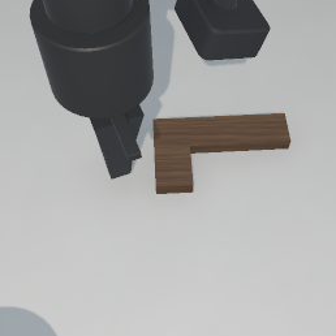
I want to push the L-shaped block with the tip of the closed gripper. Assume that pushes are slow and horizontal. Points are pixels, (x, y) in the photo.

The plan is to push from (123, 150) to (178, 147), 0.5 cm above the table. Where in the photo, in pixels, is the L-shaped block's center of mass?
(209, 142)

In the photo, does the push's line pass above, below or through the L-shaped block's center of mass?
Through it

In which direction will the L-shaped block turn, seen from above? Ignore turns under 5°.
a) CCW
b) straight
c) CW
b
